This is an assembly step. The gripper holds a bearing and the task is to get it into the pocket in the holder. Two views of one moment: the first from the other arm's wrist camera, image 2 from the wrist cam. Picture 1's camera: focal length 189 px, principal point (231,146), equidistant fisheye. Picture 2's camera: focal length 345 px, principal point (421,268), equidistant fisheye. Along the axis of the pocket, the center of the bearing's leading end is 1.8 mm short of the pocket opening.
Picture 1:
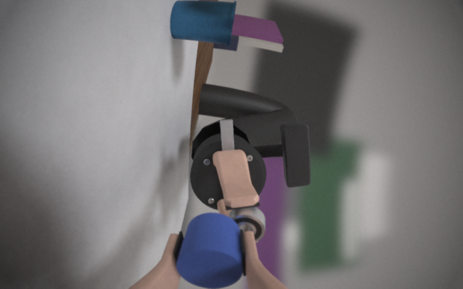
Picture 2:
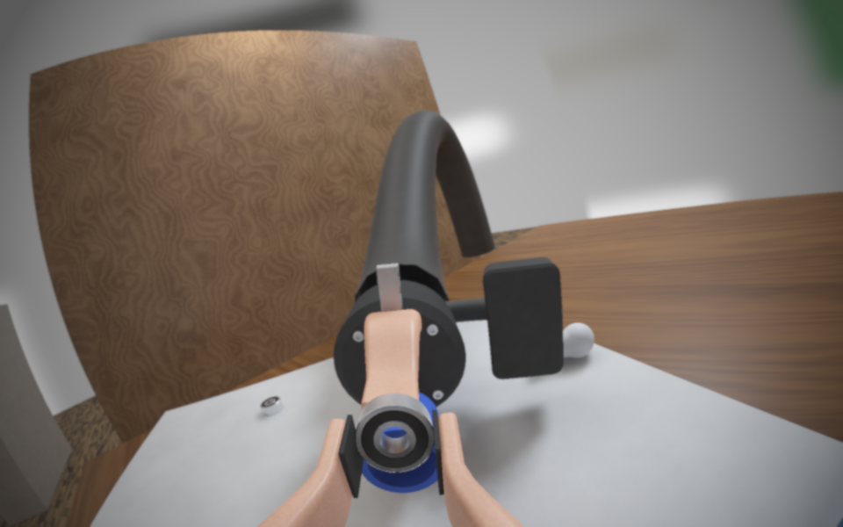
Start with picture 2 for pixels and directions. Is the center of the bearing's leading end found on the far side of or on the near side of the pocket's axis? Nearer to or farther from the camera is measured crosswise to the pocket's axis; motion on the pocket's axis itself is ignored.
near side

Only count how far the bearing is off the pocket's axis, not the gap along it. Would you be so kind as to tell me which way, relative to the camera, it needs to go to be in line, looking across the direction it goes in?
Away from the camera

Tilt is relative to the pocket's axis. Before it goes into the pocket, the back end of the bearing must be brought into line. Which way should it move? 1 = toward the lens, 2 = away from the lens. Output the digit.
2

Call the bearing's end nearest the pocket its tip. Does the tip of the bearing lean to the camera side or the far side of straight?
It leans to the far side, by 10°.

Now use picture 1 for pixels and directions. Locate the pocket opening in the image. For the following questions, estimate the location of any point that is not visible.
(213,233)

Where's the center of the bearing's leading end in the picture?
(245,230)

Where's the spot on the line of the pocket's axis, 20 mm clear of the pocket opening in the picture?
(215,211)

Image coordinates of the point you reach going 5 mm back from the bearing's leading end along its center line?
(245,224)

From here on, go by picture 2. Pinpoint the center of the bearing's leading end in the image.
(394,426)

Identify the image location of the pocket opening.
(402,463)

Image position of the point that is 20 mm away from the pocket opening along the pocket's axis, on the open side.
(401,513)

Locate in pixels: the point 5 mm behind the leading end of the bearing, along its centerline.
(394,434)

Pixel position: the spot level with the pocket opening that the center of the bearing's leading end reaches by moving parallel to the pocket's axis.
(395,422)

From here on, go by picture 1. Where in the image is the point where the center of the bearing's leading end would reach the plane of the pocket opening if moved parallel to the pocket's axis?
(245,232)
